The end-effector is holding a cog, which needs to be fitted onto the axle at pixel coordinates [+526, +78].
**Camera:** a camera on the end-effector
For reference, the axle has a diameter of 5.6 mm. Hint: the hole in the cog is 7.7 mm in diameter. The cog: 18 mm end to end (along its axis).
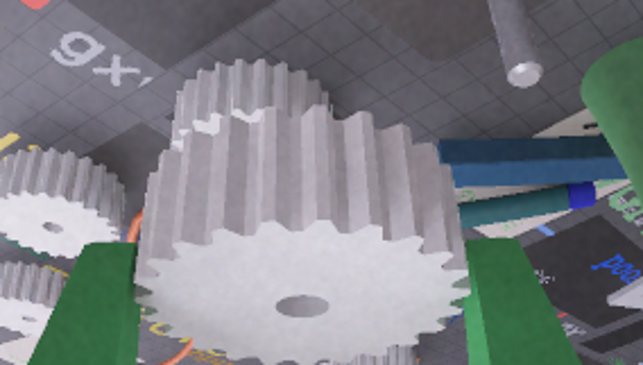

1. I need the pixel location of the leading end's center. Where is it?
x=301, y=203
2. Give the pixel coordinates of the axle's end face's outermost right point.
x=539, y=76
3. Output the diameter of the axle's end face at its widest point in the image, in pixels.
27 px
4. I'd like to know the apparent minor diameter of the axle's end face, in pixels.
16 px
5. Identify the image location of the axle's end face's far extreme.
x=526, y=86
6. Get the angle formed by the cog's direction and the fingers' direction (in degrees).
4 degrees
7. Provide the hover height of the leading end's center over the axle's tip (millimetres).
9.8 mm
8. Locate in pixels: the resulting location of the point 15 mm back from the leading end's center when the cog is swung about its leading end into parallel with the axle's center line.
x=302, y=289
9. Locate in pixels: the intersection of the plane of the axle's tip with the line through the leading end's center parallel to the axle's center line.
x=300, y=153
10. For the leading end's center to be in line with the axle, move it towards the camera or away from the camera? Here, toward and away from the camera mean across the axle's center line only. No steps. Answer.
Towards
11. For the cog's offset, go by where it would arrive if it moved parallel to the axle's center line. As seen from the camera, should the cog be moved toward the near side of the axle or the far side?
near
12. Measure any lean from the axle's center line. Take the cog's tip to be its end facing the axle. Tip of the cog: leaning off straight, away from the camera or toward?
Away
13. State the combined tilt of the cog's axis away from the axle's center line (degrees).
3 degrees
